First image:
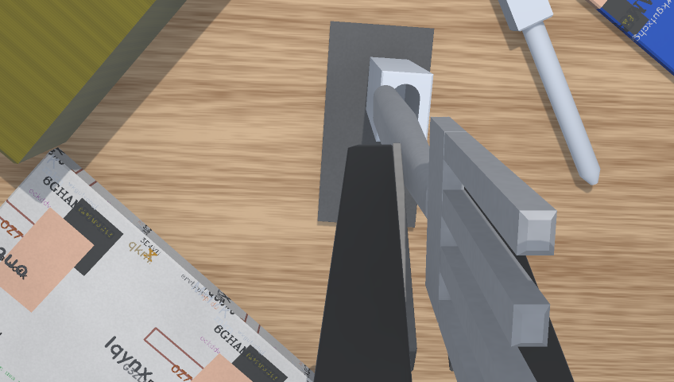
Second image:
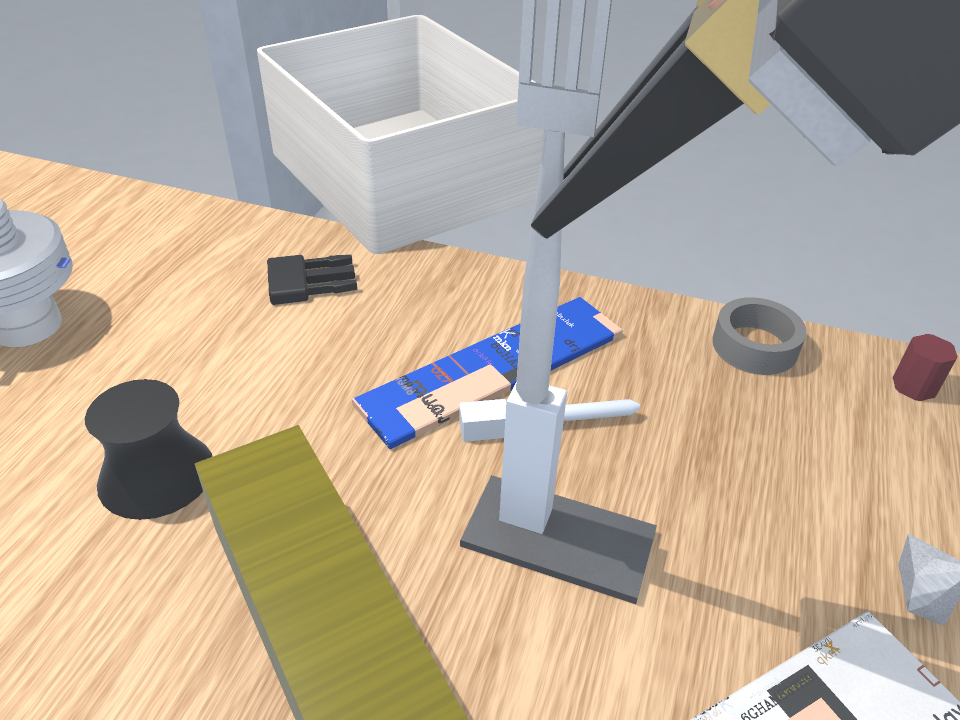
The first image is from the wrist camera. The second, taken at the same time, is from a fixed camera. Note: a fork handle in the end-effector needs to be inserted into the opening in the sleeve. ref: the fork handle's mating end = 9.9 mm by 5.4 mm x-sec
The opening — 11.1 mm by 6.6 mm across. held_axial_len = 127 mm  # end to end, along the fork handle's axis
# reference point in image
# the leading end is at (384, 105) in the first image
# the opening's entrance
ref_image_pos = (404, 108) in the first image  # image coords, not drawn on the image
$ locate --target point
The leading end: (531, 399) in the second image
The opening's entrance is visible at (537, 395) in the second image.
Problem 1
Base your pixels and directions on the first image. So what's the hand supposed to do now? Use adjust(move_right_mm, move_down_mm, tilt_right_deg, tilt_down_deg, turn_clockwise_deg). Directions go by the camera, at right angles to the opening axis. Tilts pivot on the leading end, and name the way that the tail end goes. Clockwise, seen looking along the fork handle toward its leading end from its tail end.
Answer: adjust(4.8, 0.9, 0, 0, 4)
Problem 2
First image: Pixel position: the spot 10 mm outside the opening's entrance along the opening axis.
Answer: (408, 114)
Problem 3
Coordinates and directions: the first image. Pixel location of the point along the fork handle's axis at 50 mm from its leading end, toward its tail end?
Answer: (404, 142)
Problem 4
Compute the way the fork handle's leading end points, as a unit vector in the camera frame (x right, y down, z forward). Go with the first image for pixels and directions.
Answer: [0.00, -0.23, 0.97]
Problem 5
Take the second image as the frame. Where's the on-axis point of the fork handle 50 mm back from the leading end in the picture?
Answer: (543, 265)
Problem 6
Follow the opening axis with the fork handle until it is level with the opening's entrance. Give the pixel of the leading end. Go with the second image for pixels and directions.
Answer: (530, 404)
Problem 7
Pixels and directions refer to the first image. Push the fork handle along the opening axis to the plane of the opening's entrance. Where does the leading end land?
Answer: (383, 104)
